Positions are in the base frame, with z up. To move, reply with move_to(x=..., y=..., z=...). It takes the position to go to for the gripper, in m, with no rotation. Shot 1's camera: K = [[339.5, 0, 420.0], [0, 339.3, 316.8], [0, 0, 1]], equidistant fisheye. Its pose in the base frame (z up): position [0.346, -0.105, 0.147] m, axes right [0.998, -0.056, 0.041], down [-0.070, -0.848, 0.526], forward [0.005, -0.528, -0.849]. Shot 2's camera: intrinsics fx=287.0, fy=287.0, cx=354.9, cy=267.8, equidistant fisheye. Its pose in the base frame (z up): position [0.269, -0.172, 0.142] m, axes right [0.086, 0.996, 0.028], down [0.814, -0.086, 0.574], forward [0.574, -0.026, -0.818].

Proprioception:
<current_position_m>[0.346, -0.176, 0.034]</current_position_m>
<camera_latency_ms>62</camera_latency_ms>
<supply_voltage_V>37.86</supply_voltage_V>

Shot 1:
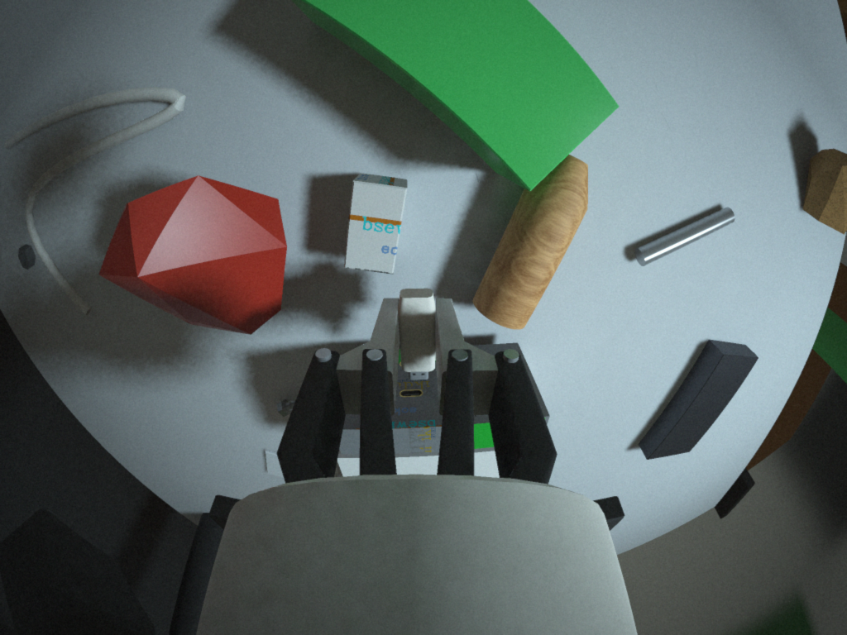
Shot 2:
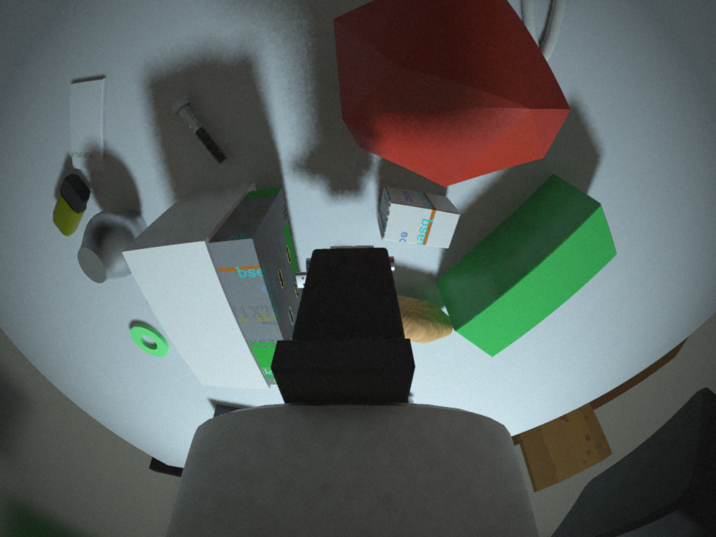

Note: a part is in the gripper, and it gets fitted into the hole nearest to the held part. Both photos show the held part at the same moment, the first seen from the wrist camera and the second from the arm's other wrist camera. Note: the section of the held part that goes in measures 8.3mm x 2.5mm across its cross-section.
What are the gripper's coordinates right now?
[0.346, -0.176, 0.034]
